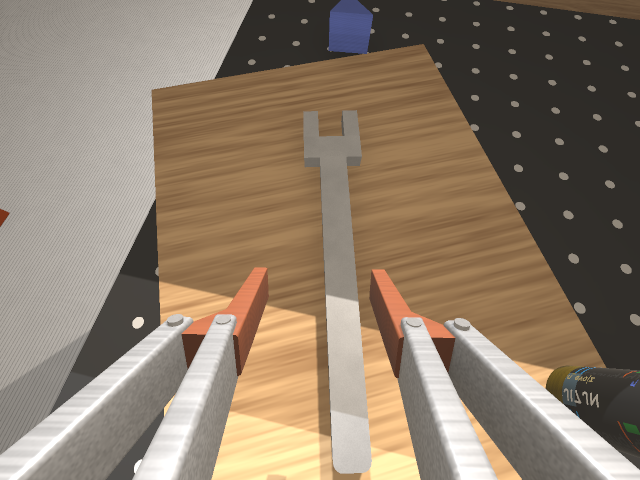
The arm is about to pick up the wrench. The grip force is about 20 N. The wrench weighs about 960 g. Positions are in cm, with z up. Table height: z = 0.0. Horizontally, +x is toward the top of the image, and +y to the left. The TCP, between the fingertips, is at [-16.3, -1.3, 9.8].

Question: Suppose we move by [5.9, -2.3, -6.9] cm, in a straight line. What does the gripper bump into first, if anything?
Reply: Nothing
